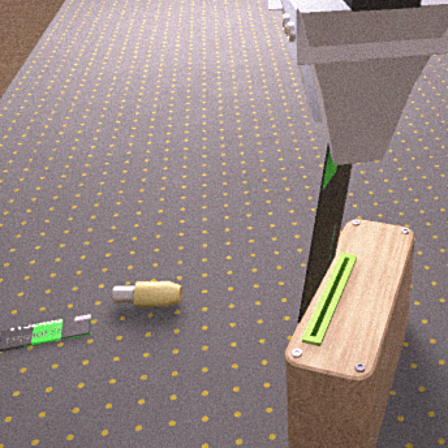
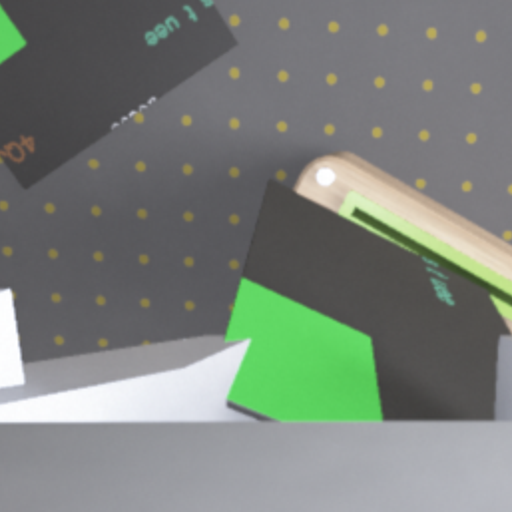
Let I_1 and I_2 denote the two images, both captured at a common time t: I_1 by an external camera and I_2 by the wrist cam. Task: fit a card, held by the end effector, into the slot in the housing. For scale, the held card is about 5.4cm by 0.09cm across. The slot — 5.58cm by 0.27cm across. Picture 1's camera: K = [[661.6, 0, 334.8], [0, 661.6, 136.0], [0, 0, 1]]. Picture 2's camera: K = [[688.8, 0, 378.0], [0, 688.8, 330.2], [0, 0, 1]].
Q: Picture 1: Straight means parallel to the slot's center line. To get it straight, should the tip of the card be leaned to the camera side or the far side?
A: Lean it 7° to the far side.

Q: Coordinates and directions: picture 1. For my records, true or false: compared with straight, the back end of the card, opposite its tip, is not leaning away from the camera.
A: False

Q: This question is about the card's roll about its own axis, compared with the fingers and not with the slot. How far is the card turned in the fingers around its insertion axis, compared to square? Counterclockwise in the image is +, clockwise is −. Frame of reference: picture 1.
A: -29°

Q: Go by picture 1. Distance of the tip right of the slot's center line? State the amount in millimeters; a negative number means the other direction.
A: -6

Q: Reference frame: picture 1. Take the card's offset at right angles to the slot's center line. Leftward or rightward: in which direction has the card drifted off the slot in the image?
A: Leftward

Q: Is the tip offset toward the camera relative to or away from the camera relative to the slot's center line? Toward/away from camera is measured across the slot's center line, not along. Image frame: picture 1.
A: Toward

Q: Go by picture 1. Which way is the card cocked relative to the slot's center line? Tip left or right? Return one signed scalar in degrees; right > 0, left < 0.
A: -9

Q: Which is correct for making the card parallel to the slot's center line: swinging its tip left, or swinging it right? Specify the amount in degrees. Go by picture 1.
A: Right, 9°
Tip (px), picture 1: x=318, y=287
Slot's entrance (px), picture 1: x=331, y=293
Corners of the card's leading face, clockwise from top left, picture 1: x=332, y=257, x=334, y=258, x=300, y=322, x=298, y=321
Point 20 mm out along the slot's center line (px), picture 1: x=331, y=258
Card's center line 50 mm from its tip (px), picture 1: x=337, y=179
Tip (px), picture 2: x=382, y=238
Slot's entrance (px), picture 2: x=450, y=266
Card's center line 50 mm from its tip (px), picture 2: x=410, y=341
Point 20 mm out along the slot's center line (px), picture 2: x=460, y=283
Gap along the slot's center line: 20 mm
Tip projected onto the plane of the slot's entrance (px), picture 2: x=382, y=226
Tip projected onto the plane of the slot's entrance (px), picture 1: x=318, y=322
